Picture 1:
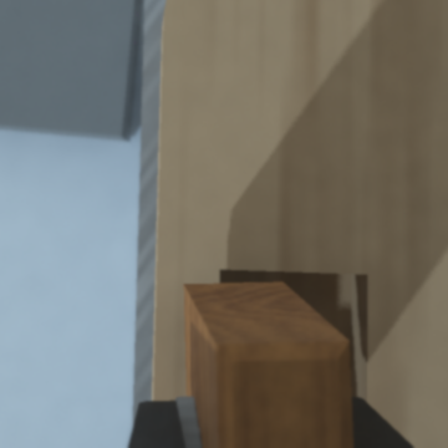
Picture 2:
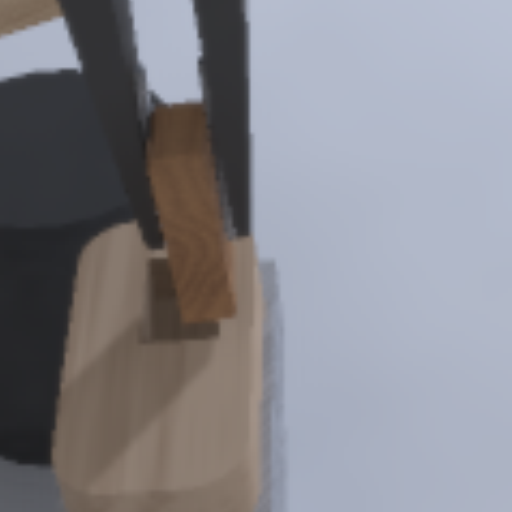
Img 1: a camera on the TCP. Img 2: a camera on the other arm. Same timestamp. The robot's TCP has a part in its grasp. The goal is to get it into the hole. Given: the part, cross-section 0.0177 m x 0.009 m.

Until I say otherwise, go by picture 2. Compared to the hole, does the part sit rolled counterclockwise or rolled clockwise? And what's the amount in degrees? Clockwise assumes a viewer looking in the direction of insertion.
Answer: 2.9° counterclockwise

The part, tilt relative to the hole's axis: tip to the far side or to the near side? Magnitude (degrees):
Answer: 3.3° to the near side

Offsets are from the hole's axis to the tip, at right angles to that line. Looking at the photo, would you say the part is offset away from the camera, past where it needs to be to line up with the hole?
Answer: No

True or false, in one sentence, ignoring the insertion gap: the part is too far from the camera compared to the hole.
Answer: False, it is not too far from the camera.

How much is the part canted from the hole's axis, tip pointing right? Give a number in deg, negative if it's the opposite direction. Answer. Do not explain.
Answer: +1.6

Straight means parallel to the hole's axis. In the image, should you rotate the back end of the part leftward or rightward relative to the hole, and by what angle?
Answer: Rightward, 1.6°
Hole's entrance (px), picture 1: (292, 396)
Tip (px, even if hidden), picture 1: (235, 381)
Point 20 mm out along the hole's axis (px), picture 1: (320, 436)
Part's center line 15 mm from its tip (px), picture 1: (254, 418)
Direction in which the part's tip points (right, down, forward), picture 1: [-0.01, 0.11, 0.99]
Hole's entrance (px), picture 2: (181, 297)
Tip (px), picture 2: (210, 292)
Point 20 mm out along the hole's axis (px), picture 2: (164, 208)
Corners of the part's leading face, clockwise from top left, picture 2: (190, 267), (230, 261), (231, 318), (190, 323)
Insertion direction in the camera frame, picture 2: [0.04, 0.62, 0.78]
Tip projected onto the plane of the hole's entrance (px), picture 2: (212, 300)
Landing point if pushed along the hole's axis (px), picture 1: (233, 378)

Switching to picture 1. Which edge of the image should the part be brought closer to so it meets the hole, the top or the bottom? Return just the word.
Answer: bottom

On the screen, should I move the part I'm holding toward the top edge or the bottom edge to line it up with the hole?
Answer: bottom

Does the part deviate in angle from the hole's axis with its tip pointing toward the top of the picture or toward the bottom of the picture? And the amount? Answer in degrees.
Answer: 3.1° up

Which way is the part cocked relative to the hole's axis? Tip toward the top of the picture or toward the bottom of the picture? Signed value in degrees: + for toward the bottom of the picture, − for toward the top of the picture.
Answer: -3.1
